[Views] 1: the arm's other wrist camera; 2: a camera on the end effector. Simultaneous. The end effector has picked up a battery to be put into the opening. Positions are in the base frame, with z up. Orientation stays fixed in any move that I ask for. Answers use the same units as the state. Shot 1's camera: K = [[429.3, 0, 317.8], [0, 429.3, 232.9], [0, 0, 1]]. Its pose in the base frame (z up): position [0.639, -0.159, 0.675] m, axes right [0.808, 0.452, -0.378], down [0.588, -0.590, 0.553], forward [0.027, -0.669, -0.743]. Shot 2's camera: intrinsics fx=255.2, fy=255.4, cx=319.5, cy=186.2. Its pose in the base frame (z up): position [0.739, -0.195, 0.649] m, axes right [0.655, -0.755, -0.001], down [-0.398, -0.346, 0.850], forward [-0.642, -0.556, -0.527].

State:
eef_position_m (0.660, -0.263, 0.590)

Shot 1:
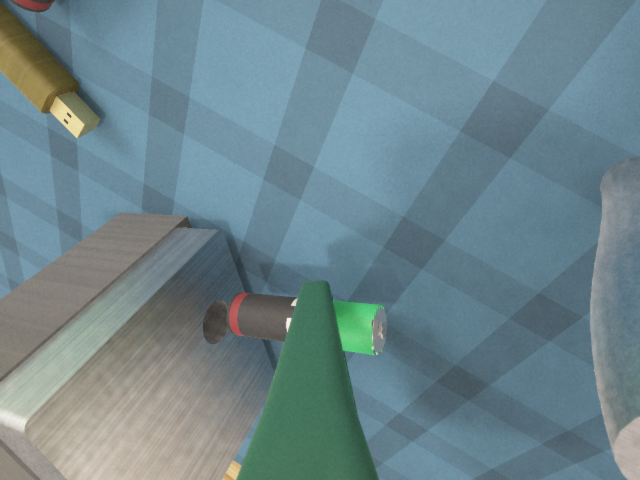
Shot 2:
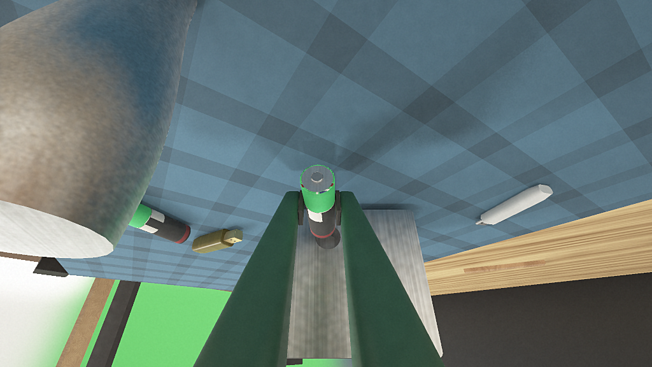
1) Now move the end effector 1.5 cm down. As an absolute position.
(0.660, -0.263, 0.575)
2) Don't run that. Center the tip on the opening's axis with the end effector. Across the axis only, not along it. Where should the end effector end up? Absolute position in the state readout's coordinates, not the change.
(0.662, -0.265, 0.593)
